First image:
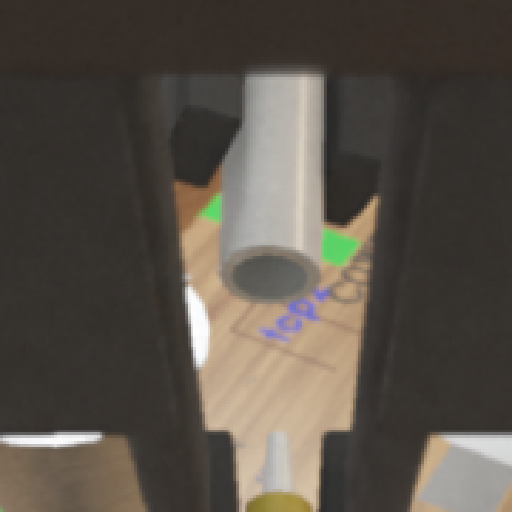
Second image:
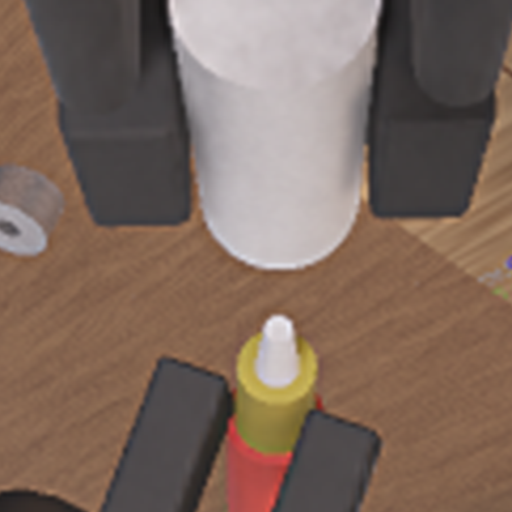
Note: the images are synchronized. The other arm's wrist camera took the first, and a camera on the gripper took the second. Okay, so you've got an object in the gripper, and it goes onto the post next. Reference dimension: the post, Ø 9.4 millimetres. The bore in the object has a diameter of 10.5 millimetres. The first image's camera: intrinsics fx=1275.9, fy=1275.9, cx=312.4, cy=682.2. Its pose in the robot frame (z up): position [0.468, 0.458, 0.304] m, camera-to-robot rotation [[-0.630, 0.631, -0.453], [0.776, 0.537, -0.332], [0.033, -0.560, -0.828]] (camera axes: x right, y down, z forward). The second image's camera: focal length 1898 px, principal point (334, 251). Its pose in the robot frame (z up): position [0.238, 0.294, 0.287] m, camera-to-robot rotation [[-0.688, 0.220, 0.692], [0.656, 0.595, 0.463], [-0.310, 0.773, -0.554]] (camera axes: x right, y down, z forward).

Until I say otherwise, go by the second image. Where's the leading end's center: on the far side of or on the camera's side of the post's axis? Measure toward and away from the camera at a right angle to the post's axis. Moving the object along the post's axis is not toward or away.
far side

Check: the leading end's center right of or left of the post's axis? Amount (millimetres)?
left, 0.4 mm

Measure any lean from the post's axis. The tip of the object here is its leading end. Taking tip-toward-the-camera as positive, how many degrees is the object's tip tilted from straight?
-8.3 degrees

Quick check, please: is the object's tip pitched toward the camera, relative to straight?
No
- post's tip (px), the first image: (278, 438)
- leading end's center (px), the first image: (269, 277)
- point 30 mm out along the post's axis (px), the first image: (277, 254)
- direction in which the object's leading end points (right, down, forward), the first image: [-0.01, 0.96, -0.27]
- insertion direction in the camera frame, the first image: [0.02, 0.91, -0.40]
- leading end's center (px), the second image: (280, 192)
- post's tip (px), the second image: (278, 329)
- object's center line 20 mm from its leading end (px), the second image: (278, 116)
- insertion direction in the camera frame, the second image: [-0.04, 0.41, 0.91]
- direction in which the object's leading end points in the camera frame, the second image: [-0.02, 0.27, 0.96]
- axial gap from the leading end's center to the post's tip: 27.5 mm
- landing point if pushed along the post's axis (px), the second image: (275, 311)
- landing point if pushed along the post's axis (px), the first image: (270, 446)
